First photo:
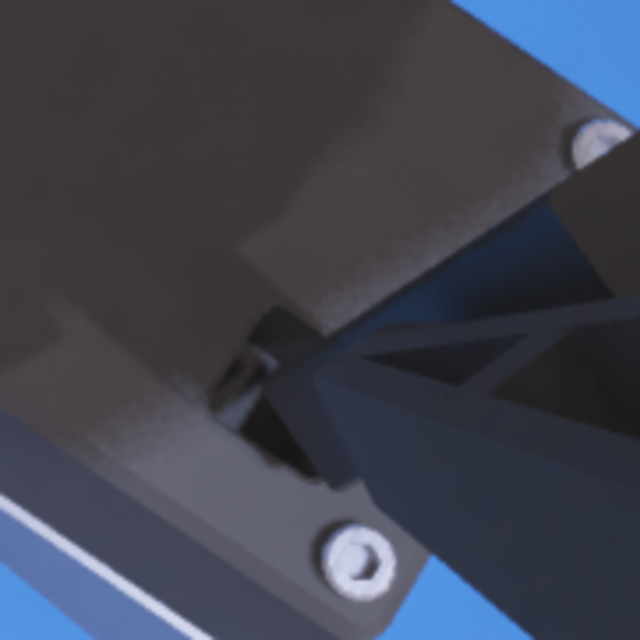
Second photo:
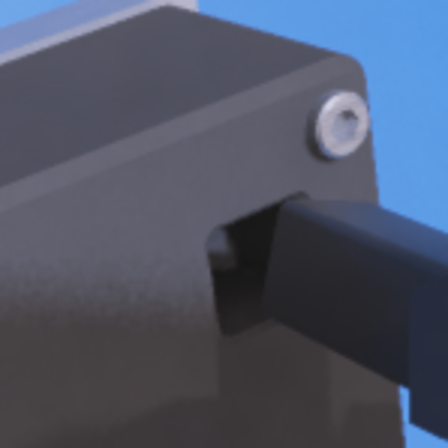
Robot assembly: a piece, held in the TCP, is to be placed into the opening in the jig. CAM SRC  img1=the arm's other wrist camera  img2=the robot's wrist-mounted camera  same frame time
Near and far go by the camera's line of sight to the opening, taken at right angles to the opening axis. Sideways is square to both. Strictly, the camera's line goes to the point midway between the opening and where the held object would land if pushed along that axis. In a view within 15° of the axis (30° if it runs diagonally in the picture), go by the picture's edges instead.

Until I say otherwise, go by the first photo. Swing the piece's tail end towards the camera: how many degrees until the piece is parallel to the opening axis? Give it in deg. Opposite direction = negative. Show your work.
If it were straight, the piece would be seen about 22° from end-on
It's seen about 23° from end-on
Its tail end leans 23 - 22 = 1° further from the camera, so its leading end points nearer to the camera
Answer: 1
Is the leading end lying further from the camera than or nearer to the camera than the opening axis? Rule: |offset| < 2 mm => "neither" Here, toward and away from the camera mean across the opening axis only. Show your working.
The first photo: leading end at x=349, y=403, opening at x=296, y=390
The second photo: leading end at x=318, y=258, opening at x=265, y=268
Let g be the gap along the axis, d the offset away from the first photo's camera, and s the offset downward in the first photo
s ≈ 3.1 mm
In the first photo it looks 2.9 mm out along the axis: 0.35 g + 0.93 d - 0.02 s = 2.9
In the second photo it looks 3.8 mm out along the axis: 0.66 g - 0.73 d - 0.2 s = 3.8
Solving: g = 7.2 mm, d = 0.5 mm
Answer: neither
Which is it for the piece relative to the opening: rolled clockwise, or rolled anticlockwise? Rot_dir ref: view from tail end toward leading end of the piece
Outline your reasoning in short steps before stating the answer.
Across its leading end, its midline runs from x=310, y=347 to x=388, y=461
Matched to the opening, that would run from x=292, y=365 to x=406, y=442
So it's rolled about 23° clockwise
Answer: Clockwise
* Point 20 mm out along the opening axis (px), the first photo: x=380, y=339
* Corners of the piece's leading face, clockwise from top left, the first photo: x=256, y=382, x=362, y=312, x=441, y=424, x=335, y=497
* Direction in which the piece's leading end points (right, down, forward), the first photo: [-0.15, 0.22, 0.96]
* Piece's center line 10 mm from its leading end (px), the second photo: x=389, y=291
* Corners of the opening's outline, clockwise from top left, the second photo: x=208, y=236, x=306, y=194, x=320, y=299, x=225, y=343
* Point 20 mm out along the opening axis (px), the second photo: x=407, y=336
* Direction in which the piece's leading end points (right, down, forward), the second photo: [-0.50, -0.33, 0.80]
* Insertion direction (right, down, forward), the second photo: [-0.52, -0.33, 0.79]
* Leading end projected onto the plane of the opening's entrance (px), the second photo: x=269, y=237
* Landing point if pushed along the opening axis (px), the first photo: x=320, y=419
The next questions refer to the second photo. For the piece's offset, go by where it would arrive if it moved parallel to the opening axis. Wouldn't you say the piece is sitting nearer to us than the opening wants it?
Yes
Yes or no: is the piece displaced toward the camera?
Yes
